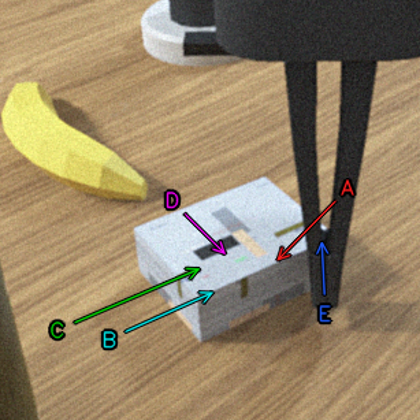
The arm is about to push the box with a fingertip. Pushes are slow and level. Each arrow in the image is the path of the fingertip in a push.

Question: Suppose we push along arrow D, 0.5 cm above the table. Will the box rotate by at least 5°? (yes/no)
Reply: no
